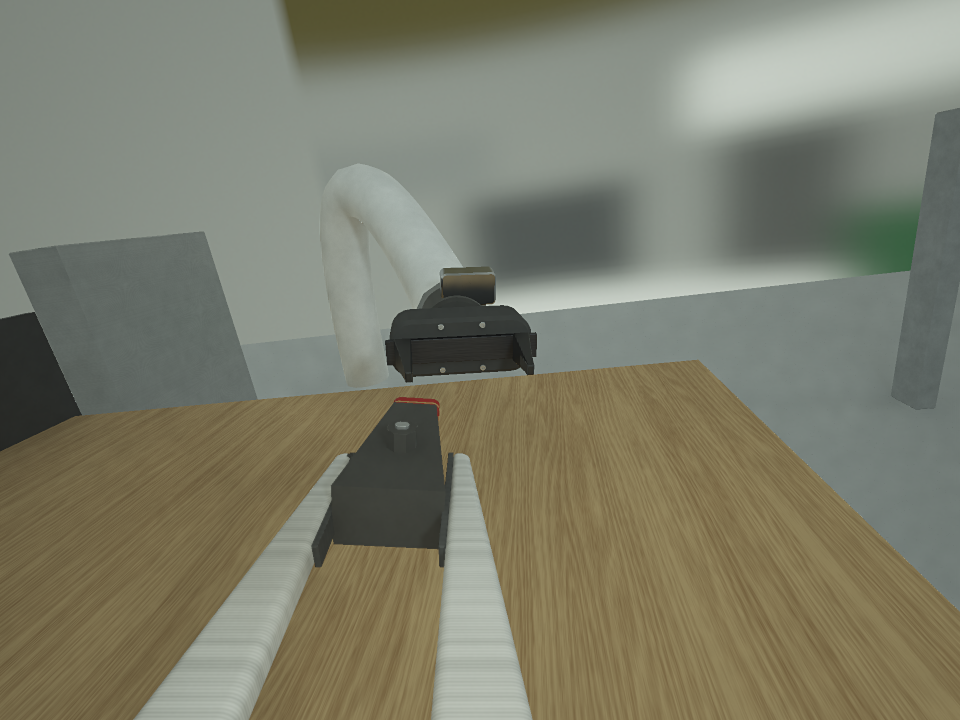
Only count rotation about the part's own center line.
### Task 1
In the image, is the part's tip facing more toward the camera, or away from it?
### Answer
away
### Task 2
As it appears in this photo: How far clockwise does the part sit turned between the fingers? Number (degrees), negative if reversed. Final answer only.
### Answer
4.1
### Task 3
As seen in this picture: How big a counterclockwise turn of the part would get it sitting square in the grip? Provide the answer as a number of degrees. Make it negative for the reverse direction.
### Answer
4.1
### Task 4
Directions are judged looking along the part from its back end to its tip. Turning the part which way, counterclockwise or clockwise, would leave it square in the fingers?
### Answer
counterclockwise
